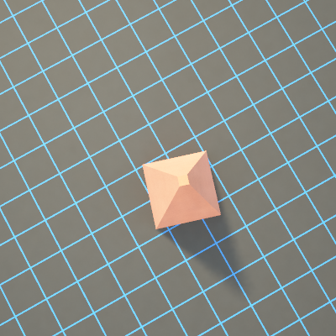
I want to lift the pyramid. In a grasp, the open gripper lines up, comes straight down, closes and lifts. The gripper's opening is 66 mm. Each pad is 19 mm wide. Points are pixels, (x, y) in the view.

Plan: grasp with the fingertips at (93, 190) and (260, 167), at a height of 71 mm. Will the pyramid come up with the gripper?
No
